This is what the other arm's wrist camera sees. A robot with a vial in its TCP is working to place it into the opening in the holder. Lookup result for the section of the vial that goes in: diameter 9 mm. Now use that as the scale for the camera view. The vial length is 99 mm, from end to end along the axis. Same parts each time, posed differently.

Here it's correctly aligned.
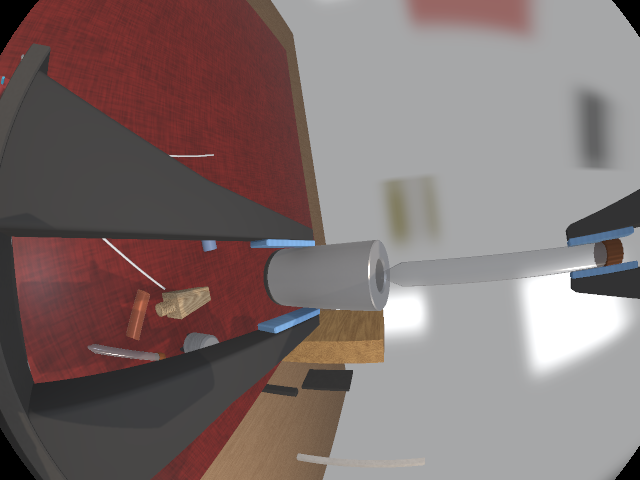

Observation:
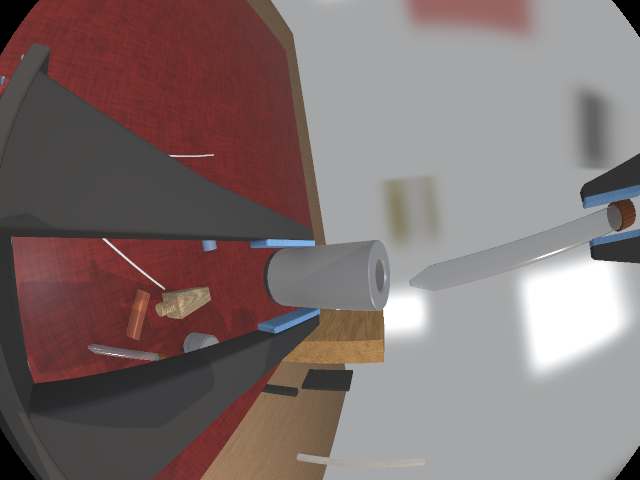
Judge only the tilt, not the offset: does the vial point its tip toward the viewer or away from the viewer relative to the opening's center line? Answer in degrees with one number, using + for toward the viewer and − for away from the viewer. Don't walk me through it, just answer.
0
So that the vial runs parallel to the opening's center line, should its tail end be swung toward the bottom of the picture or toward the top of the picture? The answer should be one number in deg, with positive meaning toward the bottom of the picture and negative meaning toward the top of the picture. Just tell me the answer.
10
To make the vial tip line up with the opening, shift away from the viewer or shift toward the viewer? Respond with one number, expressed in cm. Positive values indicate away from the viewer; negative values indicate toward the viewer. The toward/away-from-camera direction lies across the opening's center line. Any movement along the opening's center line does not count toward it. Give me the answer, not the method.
0.28
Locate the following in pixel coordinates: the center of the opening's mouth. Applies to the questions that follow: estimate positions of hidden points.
x=381, y=275
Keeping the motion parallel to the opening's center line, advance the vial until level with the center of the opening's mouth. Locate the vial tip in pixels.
x=379, y=284

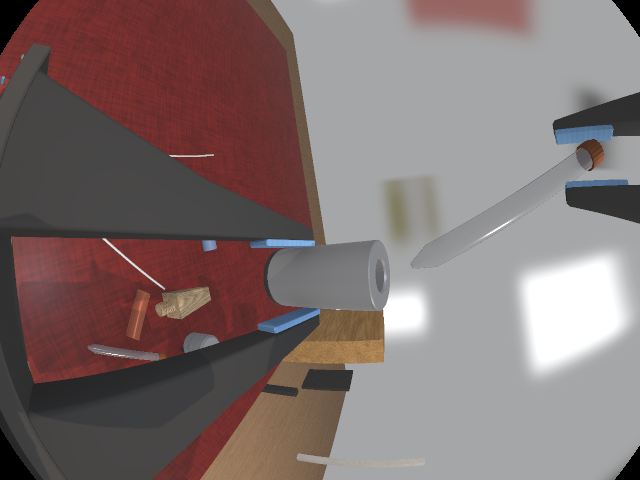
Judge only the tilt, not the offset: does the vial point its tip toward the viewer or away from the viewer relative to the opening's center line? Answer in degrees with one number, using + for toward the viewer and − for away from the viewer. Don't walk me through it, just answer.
2
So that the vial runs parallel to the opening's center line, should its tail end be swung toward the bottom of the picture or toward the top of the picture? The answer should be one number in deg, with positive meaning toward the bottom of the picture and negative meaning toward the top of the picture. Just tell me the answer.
23
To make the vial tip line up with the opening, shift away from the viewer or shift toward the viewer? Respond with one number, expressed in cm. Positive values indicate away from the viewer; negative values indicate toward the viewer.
-0.03
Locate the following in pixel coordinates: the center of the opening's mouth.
x=381, y=275
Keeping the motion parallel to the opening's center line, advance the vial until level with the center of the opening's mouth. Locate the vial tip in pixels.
x=381, y=267

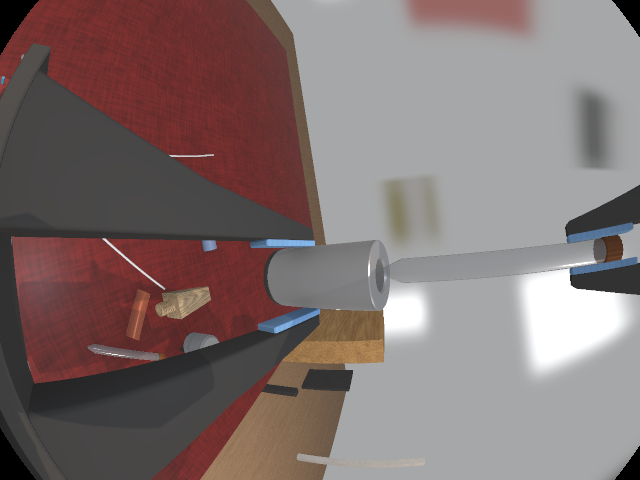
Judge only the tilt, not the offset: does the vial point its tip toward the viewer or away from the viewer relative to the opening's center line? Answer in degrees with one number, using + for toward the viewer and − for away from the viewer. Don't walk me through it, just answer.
0
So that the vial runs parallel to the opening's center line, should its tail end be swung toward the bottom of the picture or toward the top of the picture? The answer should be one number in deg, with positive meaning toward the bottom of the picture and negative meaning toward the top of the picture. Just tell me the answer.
0
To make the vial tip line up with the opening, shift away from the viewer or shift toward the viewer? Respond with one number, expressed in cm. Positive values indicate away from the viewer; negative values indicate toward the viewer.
-0.01
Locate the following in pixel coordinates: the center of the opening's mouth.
x=381, y=275
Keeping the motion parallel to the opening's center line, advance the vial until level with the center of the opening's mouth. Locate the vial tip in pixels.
x=381, y=271

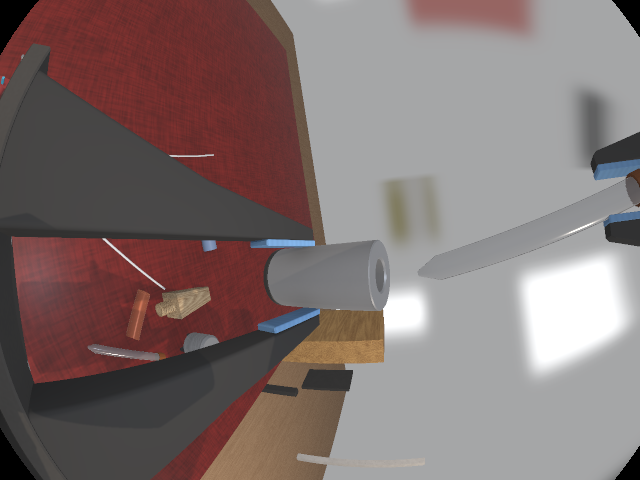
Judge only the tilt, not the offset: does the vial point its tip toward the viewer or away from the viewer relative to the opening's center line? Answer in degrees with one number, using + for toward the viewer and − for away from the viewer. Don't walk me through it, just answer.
-14
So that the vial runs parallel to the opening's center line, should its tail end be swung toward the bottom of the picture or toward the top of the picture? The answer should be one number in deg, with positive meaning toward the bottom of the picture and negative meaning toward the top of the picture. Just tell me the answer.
11
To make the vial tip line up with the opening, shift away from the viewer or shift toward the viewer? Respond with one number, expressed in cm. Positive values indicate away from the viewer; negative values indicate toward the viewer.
-0.30
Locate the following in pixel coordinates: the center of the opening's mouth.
x=381, y=275
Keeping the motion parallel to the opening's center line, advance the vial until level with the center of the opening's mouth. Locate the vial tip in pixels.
x=383, y=275
